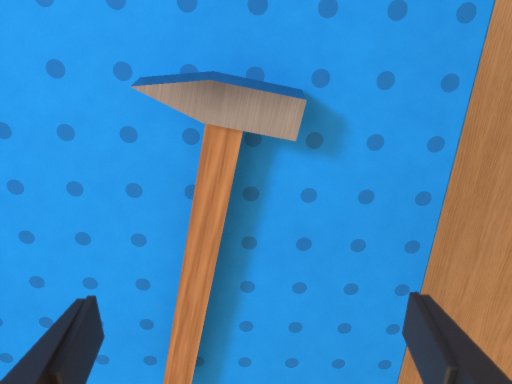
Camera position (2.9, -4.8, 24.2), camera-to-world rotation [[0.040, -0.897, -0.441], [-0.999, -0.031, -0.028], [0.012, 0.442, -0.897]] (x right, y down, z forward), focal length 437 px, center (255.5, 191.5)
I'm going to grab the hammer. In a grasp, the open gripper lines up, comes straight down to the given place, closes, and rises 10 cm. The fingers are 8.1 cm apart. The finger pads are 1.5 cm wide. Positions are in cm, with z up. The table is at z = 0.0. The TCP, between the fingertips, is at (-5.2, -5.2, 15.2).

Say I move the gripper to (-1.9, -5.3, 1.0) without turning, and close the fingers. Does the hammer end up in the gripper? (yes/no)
no

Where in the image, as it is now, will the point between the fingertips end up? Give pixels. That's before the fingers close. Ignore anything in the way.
(256, 78)
